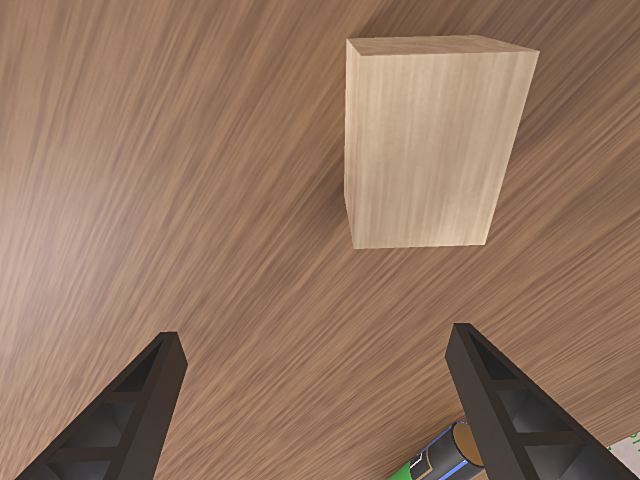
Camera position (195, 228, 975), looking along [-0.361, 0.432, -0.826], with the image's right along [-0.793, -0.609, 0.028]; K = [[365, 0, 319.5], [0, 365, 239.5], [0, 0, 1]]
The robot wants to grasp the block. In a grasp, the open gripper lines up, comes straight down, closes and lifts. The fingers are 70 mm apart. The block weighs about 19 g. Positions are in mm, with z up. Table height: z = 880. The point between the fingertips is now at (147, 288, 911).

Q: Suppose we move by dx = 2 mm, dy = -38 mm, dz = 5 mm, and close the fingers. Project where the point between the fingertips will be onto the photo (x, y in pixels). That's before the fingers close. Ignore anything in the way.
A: (422, 258)

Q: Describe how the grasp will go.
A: The fingers miss it, and close on air.
